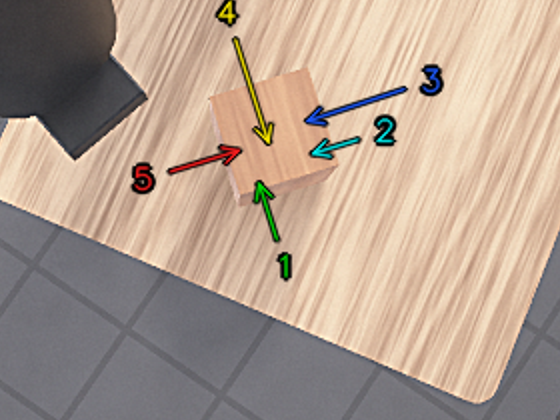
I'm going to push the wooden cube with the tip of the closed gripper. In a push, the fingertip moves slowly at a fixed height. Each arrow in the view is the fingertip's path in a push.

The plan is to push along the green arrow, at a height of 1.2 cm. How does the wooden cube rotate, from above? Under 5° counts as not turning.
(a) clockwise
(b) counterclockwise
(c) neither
a
